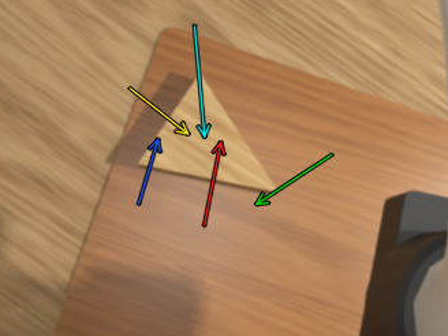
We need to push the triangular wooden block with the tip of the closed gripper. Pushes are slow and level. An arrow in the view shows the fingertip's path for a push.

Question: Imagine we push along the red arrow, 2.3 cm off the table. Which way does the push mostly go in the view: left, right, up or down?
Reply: up

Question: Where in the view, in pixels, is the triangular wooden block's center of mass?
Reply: [204, 145]

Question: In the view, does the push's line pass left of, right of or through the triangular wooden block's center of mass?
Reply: Right of it

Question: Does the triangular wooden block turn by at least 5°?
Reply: Yes.
